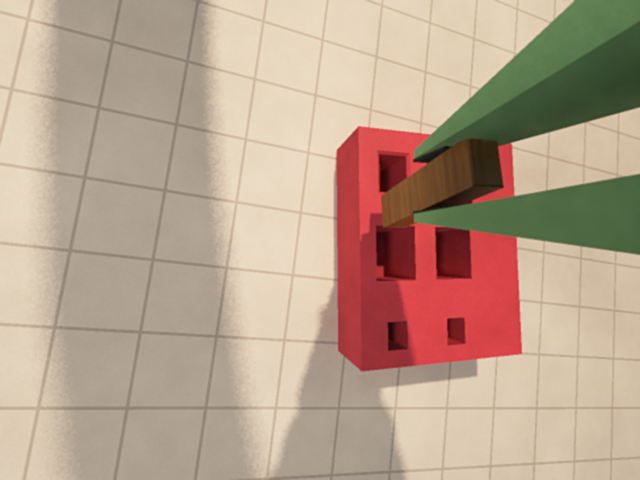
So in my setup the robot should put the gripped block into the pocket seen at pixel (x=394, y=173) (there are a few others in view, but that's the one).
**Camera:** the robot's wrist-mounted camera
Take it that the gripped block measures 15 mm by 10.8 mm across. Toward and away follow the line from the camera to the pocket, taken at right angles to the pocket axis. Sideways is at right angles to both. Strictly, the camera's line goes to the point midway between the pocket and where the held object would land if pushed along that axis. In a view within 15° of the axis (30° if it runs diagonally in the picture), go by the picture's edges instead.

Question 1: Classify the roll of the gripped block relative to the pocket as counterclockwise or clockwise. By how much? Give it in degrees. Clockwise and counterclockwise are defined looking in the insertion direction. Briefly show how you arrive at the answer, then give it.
Across its tip, its midline runs from (390, 197) to (393, 226)
Matched to the pocket, that would run from (391, 197) to (393, 226)
So it's rolled about 1° counterclockwise
Answer: counterclockwise, 1°
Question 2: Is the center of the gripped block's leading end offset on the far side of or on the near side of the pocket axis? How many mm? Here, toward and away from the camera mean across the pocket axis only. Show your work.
Tip at (392, 212), pocket at (394, 173)
Gap along the axis ≈ 11.0 mm
Pushed straight in, it lands at (381, 215)
Its miss has a component of 28.0 px to the near side
Scale that way ≈ 1.78 px/mm
Offset = 28.0 / 1.78 = 15.7 mm
Answer: near side, 15.7 mm
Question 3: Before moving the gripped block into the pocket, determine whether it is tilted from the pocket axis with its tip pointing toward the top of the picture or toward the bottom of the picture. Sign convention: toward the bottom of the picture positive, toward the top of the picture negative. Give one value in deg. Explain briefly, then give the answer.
Tip at (392, 212)
50 mm back along its center line: (461, 175)
If it were straight, that would be at (464, 189)
The difference has a component of 14.6 px toward the top of the picture
At about 3.11 px/mm, that's 14.6 / 3.11 = 4.7 mm
Its tail end leans asin(4.7 / 50) = 5° that way, so its tip points toward the bottom of the picture
Answer: 5
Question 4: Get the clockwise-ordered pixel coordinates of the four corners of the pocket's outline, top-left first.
(380, 153), (407, 155), (408, 193), (380, 191)
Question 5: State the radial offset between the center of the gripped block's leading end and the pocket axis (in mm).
23.1 mm
